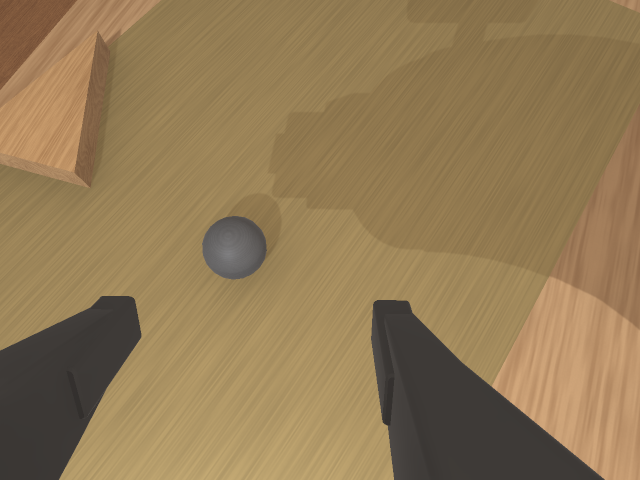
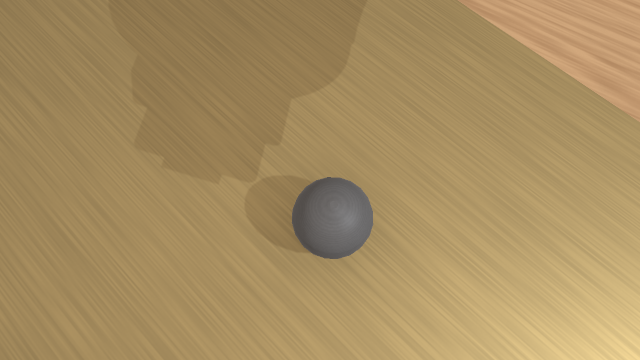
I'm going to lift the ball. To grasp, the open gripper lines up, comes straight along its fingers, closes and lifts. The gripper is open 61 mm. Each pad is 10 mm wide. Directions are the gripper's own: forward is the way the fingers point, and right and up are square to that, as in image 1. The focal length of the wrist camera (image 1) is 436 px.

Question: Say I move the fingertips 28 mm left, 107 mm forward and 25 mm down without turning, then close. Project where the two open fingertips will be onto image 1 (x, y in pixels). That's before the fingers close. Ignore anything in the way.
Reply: [177, 243] and [296, 244]

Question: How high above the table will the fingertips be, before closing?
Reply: 21 mm

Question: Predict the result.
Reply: It's held firmly, and lifts cleanly.

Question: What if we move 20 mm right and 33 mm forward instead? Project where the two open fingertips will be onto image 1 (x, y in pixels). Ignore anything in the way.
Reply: [239, 264] and [424, 266]
